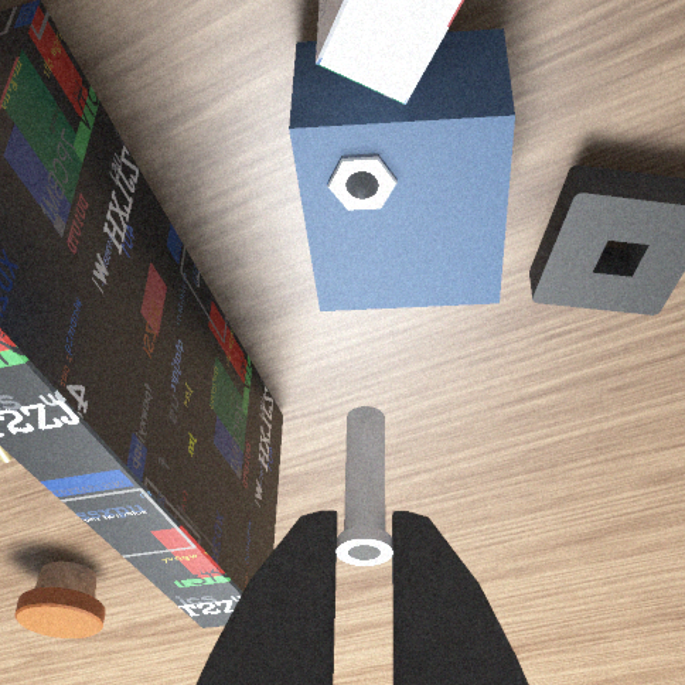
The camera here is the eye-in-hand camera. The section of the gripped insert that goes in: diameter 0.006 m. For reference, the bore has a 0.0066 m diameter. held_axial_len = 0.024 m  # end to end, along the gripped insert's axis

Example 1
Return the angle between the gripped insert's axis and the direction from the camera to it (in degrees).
53 degrees
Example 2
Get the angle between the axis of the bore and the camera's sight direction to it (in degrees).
38 degrees
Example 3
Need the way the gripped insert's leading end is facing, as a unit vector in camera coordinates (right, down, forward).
[0.00, -0.86, 0.51]
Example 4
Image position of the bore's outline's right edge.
(379, 185)
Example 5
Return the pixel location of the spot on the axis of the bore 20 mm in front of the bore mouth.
(361, 257)
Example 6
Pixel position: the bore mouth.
(362, 185)
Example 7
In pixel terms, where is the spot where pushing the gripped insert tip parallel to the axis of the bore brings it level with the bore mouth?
(368, 171)
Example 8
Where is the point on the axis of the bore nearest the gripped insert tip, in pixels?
(358, 429)
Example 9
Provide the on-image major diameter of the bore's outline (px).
34 px
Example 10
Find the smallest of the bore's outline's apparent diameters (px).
28 px
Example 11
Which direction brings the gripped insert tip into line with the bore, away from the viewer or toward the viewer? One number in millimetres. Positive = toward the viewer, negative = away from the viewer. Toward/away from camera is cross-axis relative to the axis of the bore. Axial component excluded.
-3.1
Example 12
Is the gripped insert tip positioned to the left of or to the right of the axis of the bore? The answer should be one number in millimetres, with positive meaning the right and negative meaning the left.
1.1
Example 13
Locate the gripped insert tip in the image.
(365, 418)
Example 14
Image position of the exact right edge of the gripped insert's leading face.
(384, 418)
